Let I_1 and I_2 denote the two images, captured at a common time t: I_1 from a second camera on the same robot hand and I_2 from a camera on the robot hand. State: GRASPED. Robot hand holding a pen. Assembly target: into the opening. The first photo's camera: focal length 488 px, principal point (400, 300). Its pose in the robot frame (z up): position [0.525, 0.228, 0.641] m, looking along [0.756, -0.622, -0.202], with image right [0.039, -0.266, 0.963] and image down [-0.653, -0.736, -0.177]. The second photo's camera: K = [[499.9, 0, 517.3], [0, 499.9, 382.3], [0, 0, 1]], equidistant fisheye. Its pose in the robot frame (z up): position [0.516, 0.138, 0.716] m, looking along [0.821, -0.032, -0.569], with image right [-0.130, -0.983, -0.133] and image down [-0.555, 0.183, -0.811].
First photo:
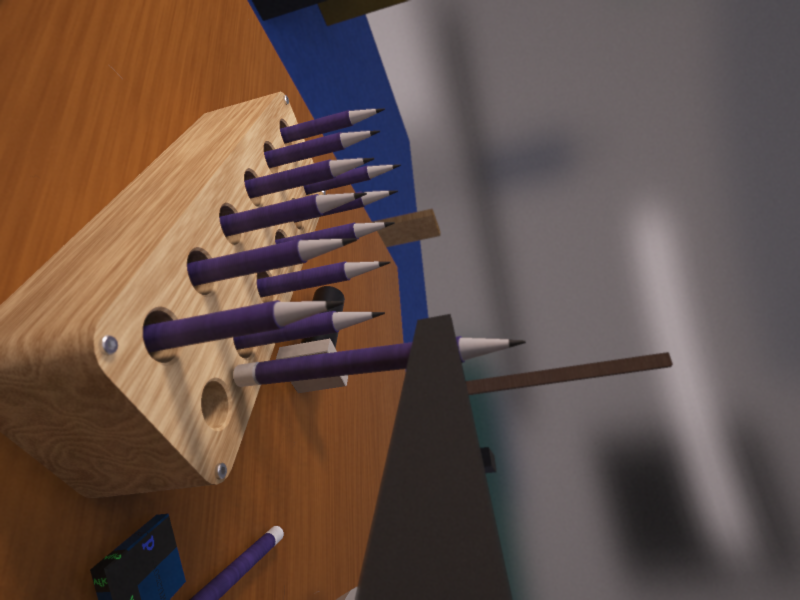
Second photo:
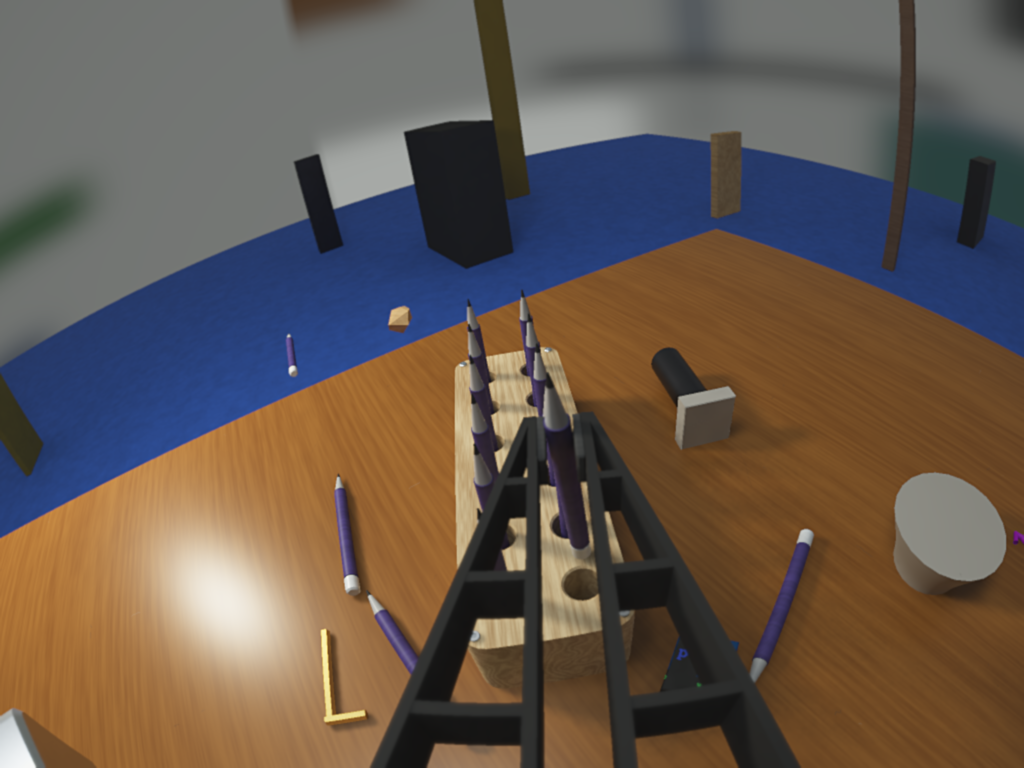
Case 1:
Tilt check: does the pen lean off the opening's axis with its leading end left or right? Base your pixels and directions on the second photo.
right

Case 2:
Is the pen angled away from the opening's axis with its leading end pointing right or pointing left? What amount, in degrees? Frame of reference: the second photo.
right, 3°

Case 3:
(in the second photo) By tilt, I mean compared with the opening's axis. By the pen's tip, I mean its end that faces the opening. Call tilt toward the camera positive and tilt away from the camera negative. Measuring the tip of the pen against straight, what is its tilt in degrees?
-7°

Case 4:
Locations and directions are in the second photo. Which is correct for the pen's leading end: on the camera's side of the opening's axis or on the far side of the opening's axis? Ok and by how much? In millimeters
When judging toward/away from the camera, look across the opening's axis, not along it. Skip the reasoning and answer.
far side, 13.7 mm

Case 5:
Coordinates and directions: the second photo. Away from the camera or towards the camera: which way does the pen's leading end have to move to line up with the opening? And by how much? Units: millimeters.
towards, 13.7 mm
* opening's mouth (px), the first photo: (217, 404)
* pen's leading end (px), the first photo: (238, 375)
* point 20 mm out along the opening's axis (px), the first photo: (274, 395)
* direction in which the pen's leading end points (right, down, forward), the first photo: [-0.93, 0.15, 0.33]
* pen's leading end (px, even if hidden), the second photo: (581, 552)
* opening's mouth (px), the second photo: (582, 583)
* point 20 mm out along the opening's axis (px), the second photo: (580, 554)
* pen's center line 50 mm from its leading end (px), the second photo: (568, 480)
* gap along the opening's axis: 1.8 mm
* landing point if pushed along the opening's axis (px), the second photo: (581, 554)
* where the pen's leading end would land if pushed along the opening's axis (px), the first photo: (233, 376)

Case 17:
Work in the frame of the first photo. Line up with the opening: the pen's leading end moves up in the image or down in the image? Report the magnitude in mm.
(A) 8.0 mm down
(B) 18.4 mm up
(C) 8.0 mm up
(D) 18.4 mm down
A
